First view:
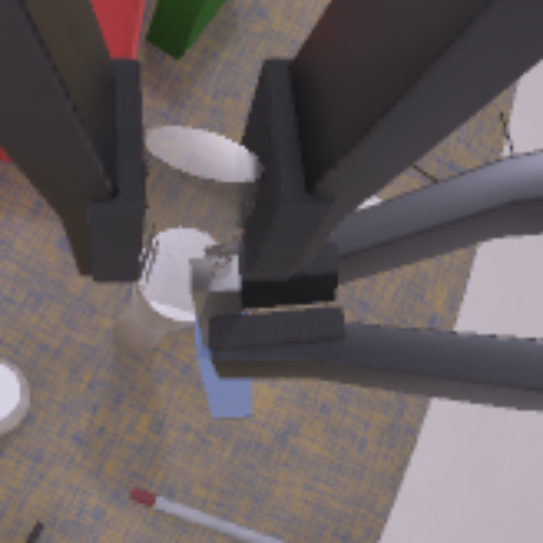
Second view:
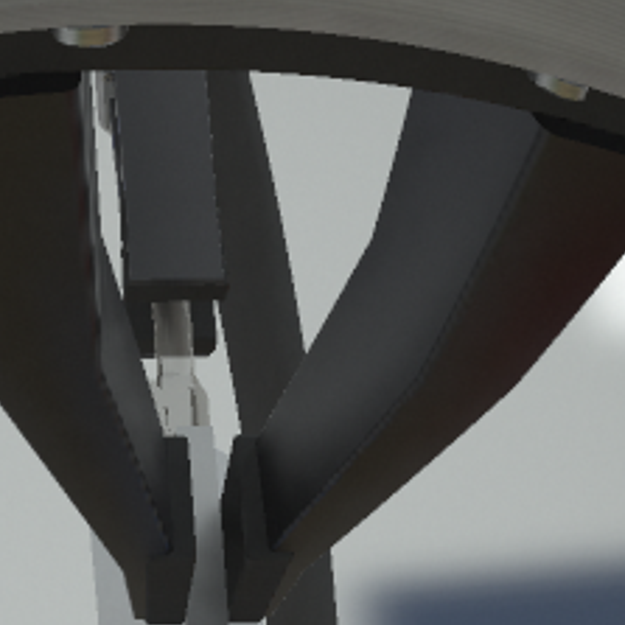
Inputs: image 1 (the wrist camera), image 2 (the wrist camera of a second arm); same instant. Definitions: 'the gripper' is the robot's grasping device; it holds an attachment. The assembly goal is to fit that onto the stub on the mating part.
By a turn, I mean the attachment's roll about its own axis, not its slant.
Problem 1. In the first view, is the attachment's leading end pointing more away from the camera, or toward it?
away

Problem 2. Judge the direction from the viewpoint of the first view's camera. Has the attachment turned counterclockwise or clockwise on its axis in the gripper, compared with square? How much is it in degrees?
20° clockwise
